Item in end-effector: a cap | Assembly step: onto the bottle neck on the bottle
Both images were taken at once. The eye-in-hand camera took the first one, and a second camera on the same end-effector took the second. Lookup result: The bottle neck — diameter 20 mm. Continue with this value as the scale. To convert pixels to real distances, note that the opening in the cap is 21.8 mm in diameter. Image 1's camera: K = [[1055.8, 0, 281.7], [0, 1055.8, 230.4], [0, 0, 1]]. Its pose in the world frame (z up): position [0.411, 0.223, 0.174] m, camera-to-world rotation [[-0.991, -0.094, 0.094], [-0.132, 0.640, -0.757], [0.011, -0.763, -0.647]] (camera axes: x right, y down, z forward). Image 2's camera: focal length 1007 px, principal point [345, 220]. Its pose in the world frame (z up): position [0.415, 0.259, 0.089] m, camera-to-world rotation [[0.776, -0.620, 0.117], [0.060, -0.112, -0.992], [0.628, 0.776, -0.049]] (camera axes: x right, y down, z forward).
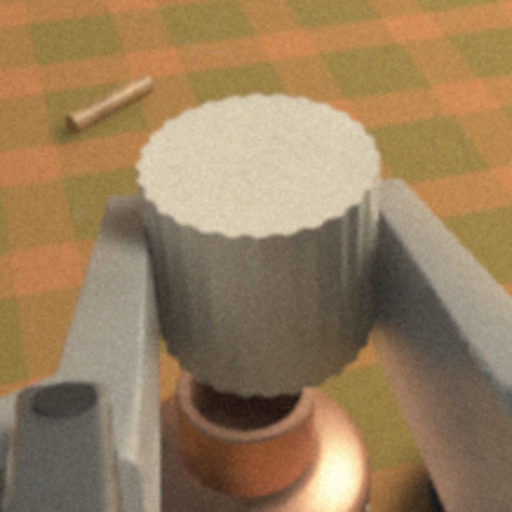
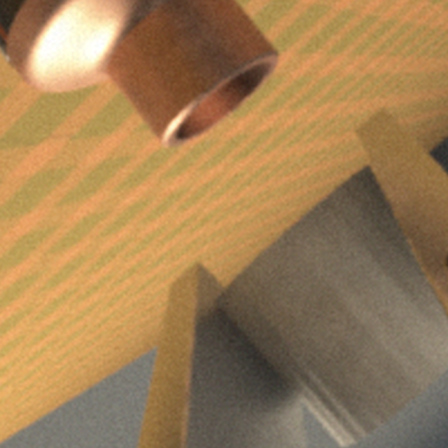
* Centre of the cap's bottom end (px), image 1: [266, 315]
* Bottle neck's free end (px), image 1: [245, 386]
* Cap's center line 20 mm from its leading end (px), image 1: [259, 190]
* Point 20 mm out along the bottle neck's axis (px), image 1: [244, 284]
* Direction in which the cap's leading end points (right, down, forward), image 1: [0.03, 0.77, 0.64]
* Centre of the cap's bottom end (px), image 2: [295, 231]
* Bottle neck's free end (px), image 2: [223, 101]
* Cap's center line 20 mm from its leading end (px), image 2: [398, 348]
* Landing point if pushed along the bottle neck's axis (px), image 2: [197, 109]
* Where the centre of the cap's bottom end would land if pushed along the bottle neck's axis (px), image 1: [266, 419]

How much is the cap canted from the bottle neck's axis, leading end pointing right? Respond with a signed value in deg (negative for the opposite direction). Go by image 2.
-2.4

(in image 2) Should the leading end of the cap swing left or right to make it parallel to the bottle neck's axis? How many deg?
Right, 2.4°

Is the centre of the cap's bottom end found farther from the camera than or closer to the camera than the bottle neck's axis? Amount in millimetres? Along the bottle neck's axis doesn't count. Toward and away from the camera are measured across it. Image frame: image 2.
Closer, 6 mm

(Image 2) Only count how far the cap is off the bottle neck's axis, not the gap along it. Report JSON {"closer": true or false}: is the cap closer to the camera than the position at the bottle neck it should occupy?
{"closer": true}
